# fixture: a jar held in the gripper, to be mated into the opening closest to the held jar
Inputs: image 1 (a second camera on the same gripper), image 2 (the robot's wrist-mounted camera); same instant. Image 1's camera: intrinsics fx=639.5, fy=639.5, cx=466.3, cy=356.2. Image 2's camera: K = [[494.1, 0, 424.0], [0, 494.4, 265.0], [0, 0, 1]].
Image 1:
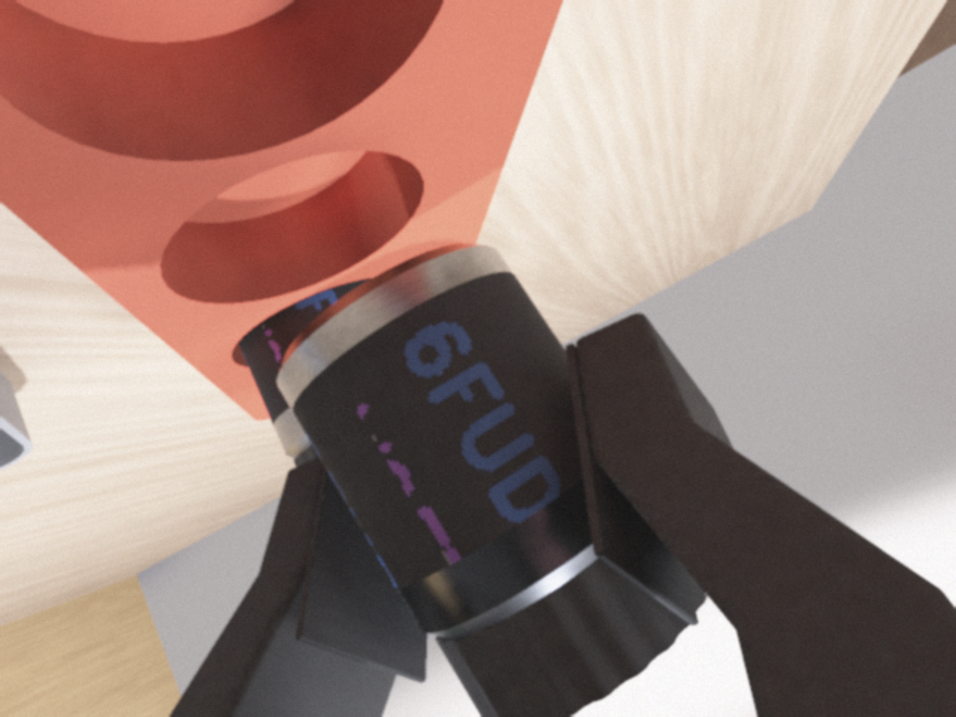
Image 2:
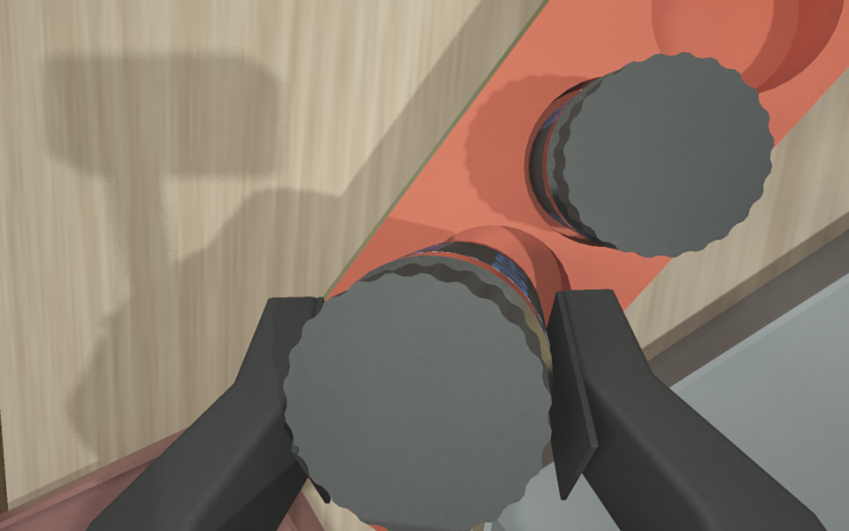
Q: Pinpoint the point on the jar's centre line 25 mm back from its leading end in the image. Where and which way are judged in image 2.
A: (445, 347)

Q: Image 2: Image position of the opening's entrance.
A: (491, 303)

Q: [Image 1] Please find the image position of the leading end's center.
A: (386, 311)

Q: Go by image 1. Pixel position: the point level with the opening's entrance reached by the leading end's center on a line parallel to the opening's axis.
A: (338, 210)

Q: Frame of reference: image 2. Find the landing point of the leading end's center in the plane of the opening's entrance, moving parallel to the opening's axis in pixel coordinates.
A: (463, 300)

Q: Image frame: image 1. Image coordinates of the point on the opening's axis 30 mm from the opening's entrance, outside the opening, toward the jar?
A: (381, 411)

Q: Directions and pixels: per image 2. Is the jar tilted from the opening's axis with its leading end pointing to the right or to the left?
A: Right

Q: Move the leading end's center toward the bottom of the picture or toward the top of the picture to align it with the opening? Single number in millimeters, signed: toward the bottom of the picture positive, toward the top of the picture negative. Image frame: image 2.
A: +0.6

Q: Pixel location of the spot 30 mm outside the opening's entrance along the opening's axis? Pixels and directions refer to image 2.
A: (496, 339)

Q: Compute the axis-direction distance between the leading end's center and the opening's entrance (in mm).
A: 17.5 mm

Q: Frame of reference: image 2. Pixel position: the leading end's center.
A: (461, 318)

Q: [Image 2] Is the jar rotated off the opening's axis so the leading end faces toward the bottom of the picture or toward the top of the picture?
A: Down

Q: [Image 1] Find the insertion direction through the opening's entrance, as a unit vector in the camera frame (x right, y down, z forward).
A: [-0.43, -0.89, 0.17]

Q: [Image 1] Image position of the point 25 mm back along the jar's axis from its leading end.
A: (478, 458)

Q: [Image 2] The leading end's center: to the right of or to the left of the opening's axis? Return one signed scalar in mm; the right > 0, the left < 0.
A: -7.5

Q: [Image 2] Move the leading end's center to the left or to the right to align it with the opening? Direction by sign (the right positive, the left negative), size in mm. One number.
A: +7.5

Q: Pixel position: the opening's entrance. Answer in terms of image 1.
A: (301, 237)

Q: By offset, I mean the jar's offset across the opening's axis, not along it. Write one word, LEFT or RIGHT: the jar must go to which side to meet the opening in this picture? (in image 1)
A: LEFT

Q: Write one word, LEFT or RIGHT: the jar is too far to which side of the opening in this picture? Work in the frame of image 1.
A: RIGHT

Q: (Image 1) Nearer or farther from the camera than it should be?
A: nearer

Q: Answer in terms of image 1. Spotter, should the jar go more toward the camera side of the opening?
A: No
